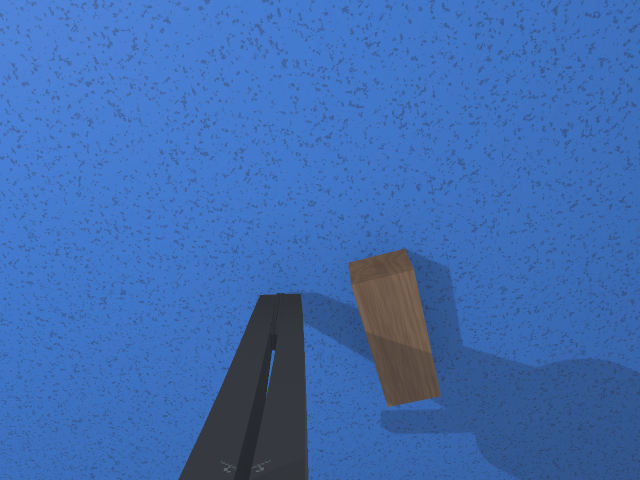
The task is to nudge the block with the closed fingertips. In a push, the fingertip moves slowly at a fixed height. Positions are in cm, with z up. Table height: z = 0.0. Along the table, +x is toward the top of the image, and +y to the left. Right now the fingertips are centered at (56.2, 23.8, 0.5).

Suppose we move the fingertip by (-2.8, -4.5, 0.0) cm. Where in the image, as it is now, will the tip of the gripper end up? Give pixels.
(393, 357)

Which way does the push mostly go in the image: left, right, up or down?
right

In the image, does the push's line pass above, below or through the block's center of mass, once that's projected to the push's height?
Below it

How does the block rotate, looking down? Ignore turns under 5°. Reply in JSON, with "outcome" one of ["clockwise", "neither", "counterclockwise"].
{"outcome": "counterclockwise"}

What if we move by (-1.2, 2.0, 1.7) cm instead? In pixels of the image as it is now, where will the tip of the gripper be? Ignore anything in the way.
(221, 355)
